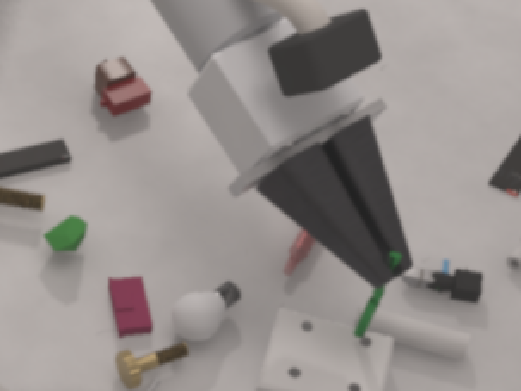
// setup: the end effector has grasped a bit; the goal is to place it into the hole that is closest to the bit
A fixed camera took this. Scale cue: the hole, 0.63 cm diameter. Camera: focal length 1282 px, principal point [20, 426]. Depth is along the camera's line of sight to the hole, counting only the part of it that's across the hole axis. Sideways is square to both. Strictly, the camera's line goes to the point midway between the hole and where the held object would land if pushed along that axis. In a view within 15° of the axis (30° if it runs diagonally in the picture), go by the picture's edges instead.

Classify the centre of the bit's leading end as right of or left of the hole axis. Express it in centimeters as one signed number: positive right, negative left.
-0.44
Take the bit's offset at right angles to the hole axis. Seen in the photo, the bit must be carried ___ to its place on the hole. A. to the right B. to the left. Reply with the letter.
A
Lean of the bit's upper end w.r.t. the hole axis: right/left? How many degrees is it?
right, 3°
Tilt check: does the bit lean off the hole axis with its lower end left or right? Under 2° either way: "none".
left
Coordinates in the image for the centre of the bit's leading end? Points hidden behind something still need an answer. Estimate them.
[358, 333]
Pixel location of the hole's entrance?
[365, 341]
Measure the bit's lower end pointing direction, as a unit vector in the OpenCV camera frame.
[-0.04, 0.50, 0.86]
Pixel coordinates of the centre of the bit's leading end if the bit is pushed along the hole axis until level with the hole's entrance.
[357, 336]
